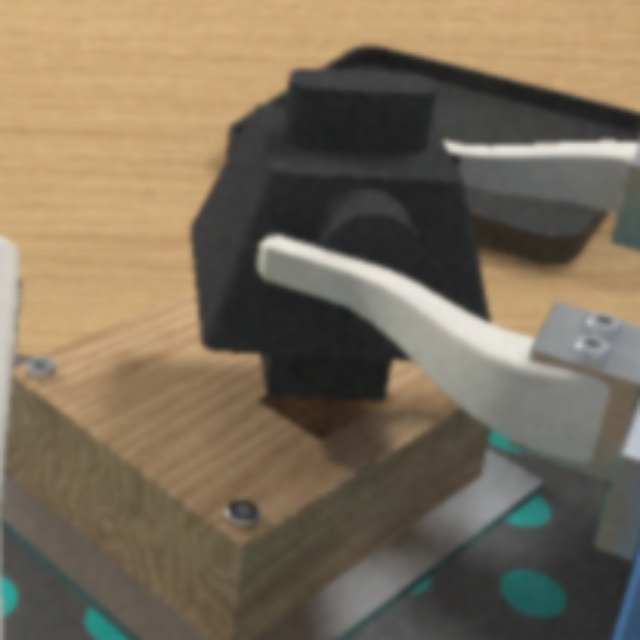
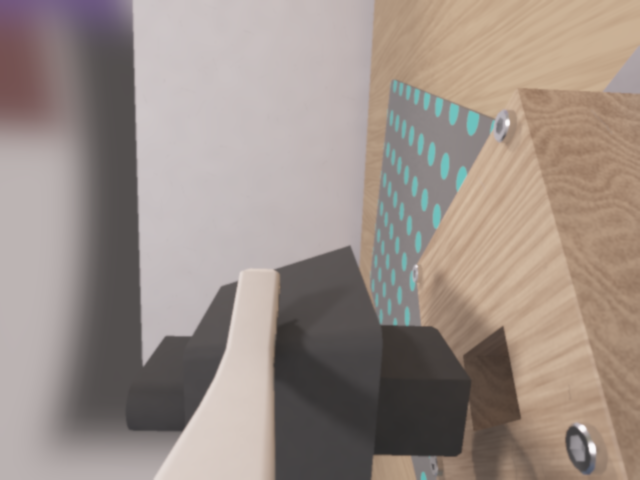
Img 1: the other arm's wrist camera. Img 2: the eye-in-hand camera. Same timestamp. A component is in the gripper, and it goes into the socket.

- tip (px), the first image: (319, 376)
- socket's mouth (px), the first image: (326, 398)
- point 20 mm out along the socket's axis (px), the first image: (338, 321)
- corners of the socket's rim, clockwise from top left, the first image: (256, 400), (331, 359), (395, 397), (321, 441)
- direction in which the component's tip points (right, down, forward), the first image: [-0.06, 0.90, 0.43]
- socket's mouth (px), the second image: (487, 382)
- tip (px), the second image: (448, 385)
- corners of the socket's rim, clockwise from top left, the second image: (462, 355), (503, 324), (521, 419), (473, 431)
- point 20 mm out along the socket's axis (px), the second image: (399, 379)
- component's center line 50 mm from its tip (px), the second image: (233, 379)
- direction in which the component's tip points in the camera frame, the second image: [1.00, 0.04, 0.03]
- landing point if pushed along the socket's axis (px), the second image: (481, 386)
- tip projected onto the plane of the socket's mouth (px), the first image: (315, 405)
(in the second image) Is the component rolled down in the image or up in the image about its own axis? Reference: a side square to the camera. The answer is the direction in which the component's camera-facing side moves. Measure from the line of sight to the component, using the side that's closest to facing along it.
down
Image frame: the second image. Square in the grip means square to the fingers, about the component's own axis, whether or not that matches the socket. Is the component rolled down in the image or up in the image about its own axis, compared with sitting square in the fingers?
up
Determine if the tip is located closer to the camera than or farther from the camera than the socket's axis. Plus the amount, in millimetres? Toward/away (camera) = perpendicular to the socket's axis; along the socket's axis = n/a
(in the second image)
farther, 3.9 mm
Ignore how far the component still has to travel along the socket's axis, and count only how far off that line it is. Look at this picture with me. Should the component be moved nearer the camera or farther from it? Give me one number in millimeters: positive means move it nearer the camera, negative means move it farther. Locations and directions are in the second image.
+3.9 mm
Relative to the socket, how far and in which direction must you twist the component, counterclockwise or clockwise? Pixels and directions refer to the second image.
Twist it 42° counterclockwise.
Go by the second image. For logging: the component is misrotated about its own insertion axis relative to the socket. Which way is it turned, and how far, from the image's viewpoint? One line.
clockwise 42 degrees
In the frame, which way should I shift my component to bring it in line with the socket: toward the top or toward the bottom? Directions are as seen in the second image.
top
